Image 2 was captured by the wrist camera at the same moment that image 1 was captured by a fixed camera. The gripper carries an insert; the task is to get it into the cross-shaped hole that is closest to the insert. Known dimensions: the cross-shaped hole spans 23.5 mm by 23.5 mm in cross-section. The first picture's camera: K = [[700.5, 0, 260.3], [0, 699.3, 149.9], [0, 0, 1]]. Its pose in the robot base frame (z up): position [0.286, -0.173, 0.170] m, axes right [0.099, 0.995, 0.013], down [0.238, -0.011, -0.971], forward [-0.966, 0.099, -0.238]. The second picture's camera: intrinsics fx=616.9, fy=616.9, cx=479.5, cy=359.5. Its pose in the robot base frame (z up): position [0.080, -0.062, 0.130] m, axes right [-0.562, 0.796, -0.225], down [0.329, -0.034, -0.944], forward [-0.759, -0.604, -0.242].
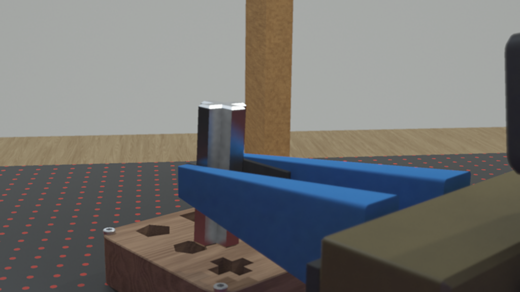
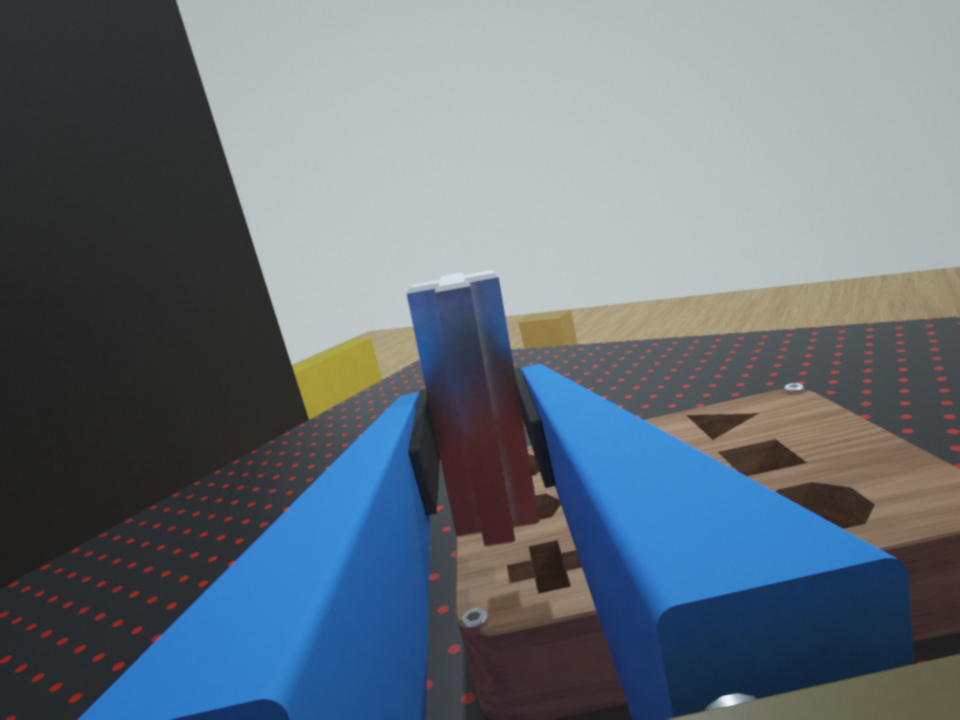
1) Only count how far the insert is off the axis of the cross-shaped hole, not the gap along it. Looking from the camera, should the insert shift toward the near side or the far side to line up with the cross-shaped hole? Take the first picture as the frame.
Far side
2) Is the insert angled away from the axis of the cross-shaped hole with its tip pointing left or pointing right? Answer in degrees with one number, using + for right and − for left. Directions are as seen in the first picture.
-2
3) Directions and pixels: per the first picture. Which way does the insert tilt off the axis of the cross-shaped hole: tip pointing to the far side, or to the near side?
near side
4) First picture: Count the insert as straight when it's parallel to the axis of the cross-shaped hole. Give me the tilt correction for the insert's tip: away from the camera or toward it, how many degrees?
Away from the camera, 2°
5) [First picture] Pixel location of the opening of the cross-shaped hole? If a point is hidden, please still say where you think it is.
(230, 266)
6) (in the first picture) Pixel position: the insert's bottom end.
(217, 241)
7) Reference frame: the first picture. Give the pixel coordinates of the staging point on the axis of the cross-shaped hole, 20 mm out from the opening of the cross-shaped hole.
(231, 228)
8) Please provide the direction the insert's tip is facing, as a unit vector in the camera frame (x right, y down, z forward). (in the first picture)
[-0.05, 0.98, 0.20]
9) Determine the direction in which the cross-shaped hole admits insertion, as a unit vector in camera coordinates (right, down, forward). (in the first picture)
[-0.01, 0.97, 0.24]
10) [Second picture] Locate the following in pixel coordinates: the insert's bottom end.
(497, 525)
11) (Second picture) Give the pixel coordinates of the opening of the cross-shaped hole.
(548, 565)
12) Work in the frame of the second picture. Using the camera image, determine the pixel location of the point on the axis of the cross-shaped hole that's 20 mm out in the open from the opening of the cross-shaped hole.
(533, 502)
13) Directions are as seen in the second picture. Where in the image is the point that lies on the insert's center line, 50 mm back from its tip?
(464, 348)
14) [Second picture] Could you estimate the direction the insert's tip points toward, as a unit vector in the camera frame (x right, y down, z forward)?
[0.17, 0.95, 0.24]
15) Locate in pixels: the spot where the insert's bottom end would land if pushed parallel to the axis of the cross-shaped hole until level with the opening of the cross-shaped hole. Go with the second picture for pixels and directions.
(510, 578)
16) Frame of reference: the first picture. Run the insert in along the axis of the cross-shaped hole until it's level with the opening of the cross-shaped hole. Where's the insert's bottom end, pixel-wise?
(217, 273)
